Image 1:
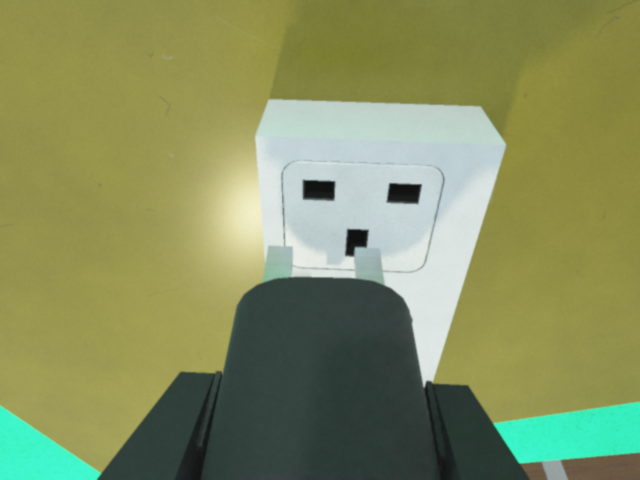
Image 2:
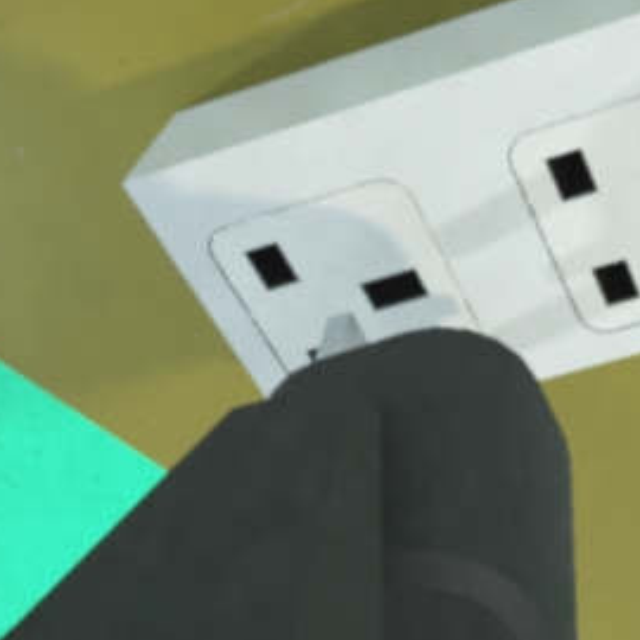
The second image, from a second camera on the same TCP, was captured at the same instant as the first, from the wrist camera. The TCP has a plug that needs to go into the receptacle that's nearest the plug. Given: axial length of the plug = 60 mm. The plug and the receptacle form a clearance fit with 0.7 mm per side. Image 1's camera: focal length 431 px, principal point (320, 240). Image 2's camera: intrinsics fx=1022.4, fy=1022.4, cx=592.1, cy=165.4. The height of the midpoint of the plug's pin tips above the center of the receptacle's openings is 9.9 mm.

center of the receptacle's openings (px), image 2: (353, 302)
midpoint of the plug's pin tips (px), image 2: (432, 362)
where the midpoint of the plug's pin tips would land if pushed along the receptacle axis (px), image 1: (324, 253)
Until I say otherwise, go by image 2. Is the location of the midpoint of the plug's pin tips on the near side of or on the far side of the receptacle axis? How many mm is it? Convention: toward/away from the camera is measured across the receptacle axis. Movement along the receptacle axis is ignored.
0 mm
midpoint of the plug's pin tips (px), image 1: (323, 277)
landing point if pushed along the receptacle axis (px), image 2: (439, 323)
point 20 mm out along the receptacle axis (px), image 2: (328, 383)
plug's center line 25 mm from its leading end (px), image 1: (321, 356)
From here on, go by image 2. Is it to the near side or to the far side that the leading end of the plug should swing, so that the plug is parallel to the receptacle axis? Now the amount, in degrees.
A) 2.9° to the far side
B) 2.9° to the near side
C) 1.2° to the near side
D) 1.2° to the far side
B
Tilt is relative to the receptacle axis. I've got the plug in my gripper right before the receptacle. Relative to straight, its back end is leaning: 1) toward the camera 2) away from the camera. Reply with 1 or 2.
1
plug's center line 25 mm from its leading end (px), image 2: (415, 474)
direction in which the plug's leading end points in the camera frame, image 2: [-0.05, -0.46, 0.89]
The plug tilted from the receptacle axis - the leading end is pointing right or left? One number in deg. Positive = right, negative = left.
-1.4
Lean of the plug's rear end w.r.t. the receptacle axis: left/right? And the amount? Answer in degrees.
1.4° right
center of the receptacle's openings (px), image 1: (358, 221)
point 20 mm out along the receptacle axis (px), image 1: (361, 271)
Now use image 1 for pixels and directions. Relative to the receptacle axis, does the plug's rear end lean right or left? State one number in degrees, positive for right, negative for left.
1.4
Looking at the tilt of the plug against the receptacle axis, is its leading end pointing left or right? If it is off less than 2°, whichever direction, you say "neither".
neither
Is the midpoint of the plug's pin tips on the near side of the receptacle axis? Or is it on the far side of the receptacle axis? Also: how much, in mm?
11 mm to the far side
